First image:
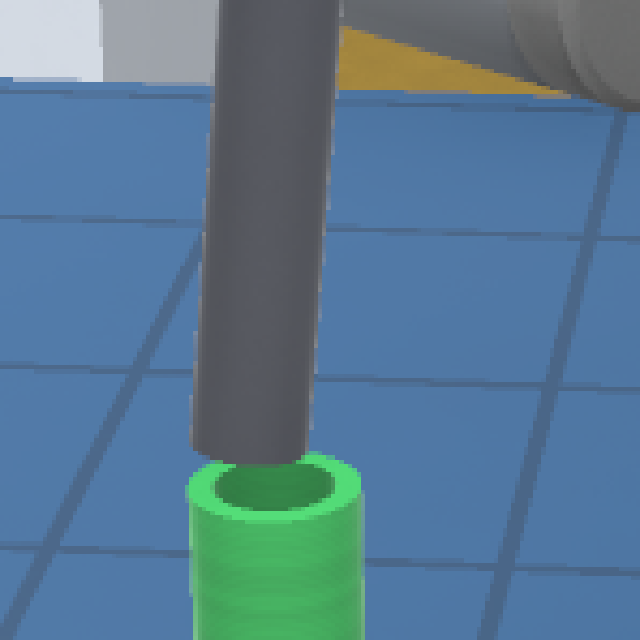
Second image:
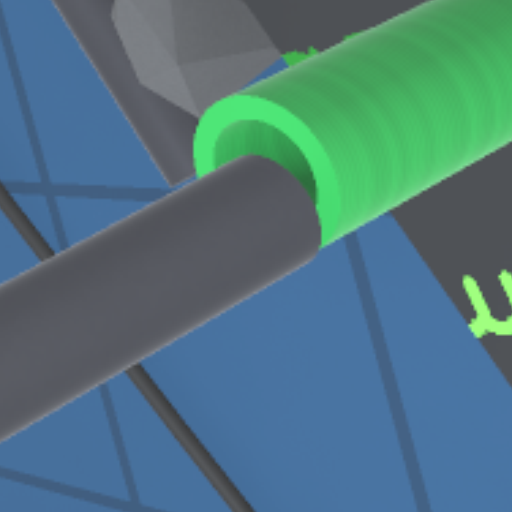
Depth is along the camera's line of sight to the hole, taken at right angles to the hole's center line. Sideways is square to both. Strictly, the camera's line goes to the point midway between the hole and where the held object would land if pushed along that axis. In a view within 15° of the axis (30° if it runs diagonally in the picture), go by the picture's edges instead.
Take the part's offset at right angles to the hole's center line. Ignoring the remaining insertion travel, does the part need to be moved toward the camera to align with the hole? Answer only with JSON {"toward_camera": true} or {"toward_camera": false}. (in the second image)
{"toward_camera": false}

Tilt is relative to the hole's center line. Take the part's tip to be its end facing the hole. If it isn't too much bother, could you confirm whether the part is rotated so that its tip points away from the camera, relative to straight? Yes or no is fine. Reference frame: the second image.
No

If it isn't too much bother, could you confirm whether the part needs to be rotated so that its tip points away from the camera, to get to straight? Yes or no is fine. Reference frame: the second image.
Yes

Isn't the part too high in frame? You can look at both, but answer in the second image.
No

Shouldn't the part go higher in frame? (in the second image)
Yes

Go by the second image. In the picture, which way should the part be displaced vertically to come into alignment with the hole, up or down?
Up
